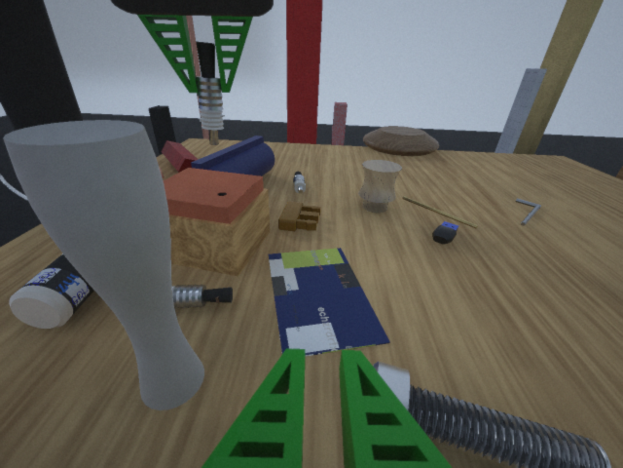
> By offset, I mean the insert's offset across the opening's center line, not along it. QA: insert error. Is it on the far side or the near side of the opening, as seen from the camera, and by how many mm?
Far side, 3.2 mm
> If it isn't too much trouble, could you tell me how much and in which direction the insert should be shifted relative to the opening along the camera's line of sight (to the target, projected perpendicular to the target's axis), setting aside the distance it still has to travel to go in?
3.2 mm toward the camera
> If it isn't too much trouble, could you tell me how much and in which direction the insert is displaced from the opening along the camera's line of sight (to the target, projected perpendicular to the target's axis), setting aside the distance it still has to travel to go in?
3.2 mm away from the camera
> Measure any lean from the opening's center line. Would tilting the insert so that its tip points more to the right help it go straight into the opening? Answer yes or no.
yes
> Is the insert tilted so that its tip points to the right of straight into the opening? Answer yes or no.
no
